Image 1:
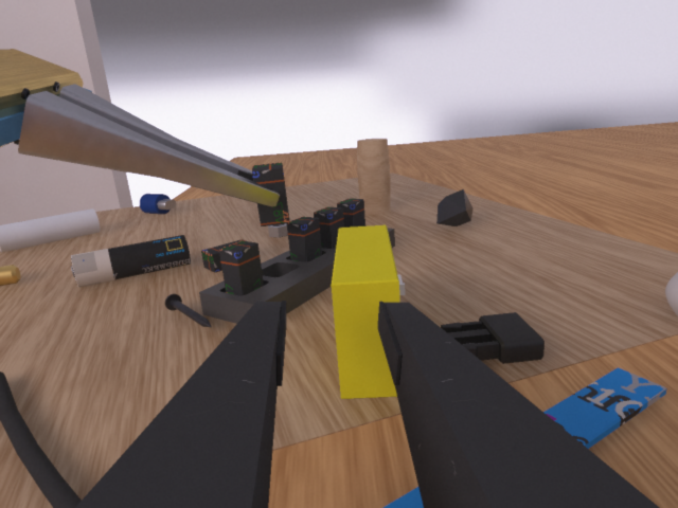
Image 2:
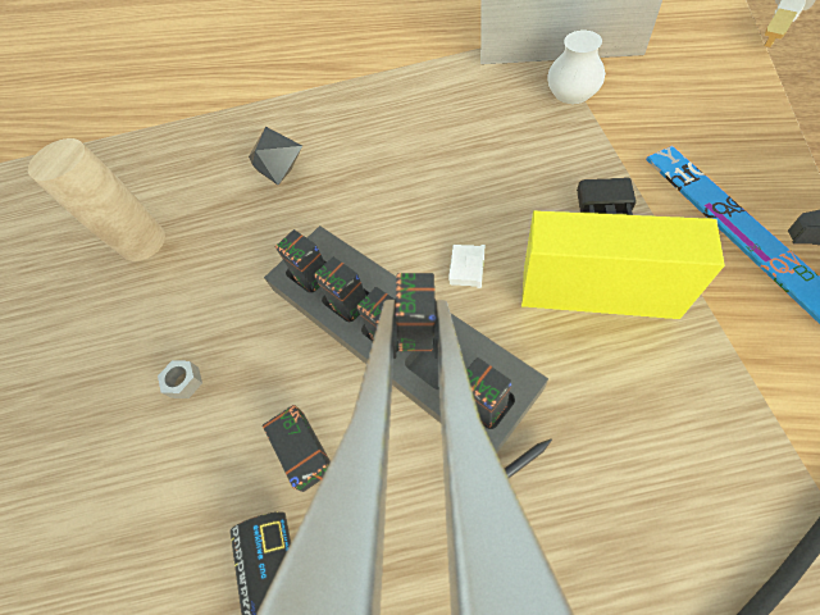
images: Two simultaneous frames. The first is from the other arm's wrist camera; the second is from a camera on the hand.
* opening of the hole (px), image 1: (277, 269)
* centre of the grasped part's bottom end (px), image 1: (275, 221)
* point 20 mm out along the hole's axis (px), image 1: (273, 235)
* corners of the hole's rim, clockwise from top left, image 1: (252, 273), (277, 261), (302, 265), (277, 278)
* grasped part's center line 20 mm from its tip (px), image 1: (270, 186)
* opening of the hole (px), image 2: (433, 362)
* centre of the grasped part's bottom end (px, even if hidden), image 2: (415, 332)
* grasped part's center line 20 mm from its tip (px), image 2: (415, 308)
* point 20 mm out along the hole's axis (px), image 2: (429, 343)
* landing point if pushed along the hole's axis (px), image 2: (422, 359)
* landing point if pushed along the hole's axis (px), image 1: (280, 266)
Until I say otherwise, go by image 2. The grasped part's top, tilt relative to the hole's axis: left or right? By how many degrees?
6.2° right
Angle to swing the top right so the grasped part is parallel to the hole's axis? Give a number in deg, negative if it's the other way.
-6.2
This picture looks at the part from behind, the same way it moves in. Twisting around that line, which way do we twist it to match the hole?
Counterclockwise.
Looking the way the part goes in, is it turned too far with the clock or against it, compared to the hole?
With it
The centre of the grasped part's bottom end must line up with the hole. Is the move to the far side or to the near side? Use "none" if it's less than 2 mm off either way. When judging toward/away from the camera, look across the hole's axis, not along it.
near side
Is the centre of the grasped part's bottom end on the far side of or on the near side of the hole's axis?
far side
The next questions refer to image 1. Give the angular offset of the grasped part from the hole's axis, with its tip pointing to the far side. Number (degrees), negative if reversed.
6.6
